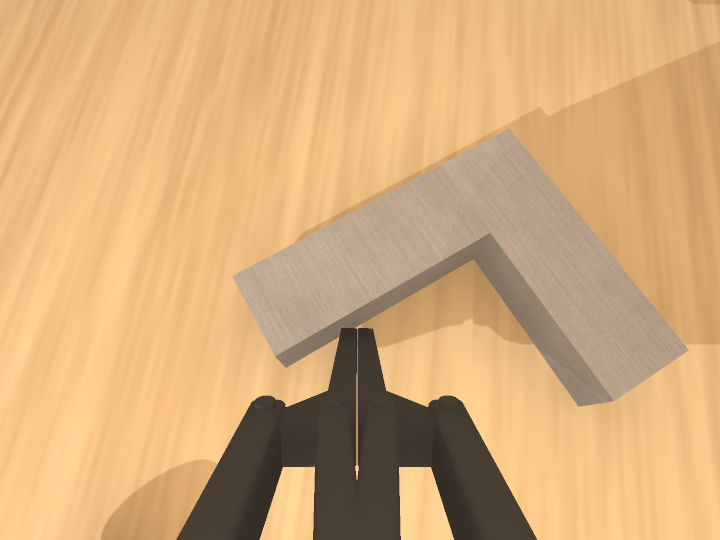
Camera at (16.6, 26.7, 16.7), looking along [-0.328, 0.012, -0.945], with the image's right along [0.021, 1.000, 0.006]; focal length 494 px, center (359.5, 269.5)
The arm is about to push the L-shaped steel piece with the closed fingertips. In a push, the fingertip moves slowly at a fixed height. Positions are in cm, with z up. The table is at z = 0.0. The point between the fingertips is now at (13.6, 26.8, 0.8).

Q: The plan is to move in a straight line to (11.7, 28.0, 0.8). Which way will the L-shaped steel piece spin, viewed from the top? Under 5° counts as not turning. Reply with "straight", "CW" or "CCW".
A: CW

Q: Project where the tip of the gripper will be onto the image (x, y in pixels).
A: (391, 286)

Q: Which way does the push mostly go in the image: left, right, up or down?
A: up

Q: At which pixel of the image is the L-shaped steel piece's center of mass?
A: (459, 265)

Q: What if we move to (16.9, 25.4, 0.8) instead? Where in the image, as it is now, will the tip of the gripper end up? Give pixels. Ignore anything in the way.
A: (314, 456)

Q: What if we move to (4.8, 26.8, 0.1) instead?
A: (352, 126)

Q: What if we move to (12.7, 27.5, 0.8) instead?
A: (377, 315)

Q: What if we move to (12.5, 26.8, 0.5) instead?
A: (356, 314)

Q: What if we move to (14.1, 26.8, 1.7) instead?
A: (357, 353)
